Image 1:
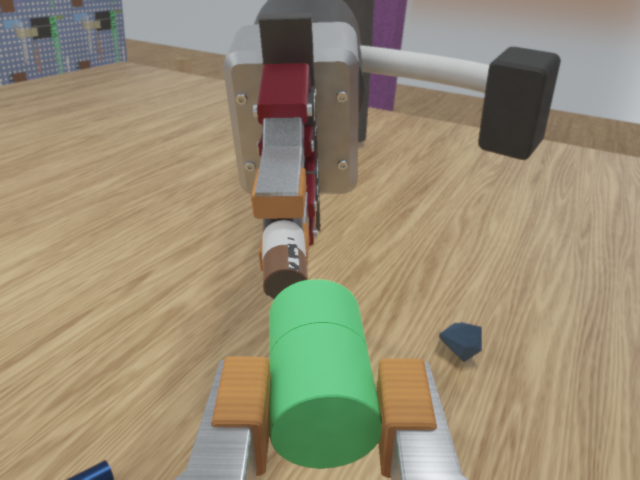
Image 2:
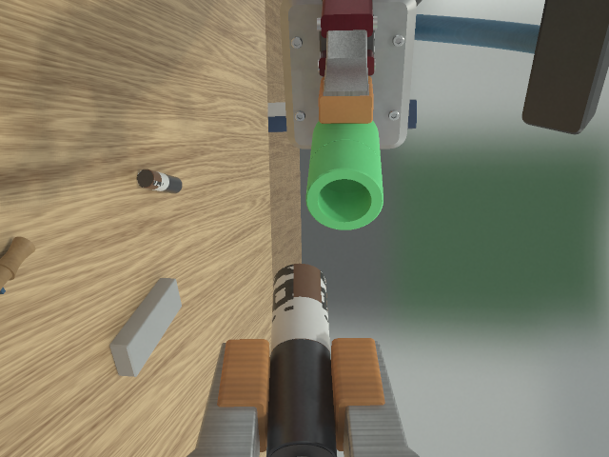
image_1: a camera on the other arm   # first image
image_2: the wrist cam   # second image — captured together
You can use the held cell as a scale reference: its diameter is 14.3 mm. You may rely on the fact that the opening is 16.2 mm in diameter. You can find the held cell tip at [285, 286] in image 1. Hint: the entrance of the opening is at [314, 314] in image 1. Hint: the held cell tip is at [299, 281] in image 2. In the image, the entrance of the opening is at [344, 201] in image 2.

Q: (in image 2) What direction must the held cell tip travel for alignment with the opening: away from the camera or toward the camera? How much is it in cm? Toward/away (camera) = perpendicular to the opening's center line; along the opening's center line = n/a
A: toward, 0.78 cm
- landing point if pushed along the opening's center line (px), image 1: [288, 348]
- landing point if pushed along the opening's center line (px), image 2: [306, 219]
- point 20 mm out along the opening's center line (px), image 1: [309, 268]
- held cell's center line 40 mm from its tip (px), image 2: [301, 415]
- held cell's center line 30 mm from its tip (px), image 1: [282, 228]
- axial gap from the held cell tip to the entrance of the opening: 2.70 cm
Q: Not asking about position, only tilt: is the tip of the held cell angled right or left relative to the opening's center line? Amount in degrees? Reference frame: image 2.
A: left, 5 deg
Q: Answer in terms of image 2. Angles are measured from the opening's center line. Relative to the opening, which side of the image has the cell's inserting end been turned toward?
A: Left
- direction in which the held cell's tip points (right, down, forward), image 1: [0.07, 0.61, -0.79]
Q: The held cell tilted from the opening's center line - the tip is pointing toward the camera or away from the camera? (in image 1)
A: away
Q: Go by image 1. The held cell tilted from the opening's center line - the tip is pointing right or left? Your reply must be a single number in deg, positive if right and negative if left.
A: 0
